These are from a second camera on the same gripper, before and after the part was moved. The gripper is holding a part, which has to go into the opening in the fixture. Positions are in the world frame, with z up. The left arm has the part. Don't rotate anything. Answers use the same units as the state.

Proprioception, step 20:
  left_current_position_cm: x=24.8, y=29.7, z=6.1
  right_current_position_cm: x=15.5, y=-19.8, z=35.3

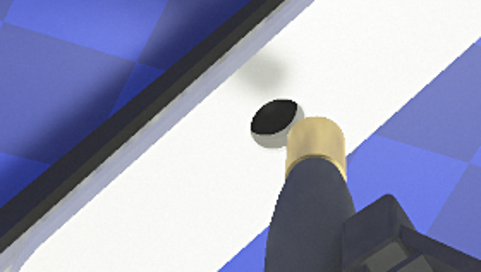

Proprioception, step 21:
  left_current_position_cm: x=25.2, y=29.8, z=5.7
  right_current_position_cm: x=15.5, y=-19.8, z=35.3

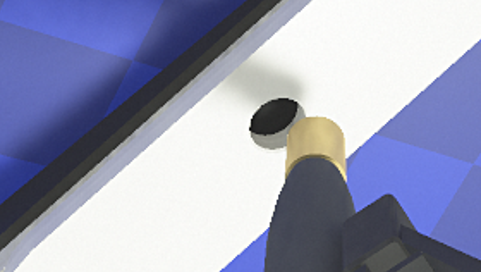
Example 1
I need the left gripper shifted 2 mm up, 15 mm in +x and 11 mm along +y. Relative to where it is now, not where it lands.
x=1.5, y=1.1, z=0.2
